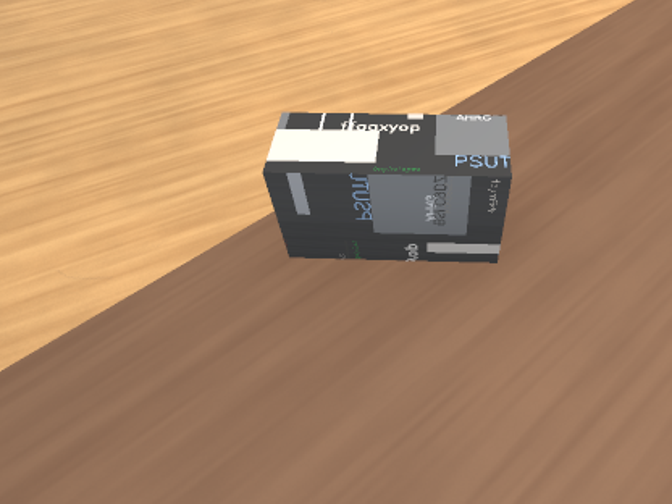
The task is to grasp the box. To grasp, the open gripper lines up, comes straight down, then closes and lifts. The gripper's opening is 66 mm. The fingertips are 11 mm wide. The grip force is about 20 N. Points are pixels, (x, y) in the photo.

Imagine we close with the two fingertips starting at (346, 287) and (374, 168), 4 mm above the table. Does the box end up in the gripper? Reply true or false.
true
